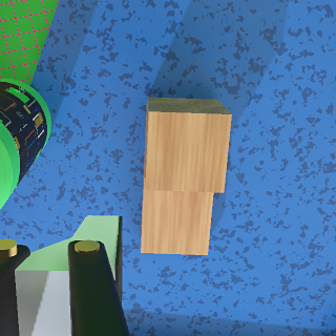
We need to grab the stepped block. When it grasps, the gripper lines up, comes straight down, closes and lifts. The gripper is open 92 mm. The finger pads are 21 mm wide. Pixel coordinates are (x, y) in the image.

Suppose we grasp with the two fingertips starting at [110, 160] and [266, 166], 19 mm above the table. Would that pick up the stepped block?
Yes
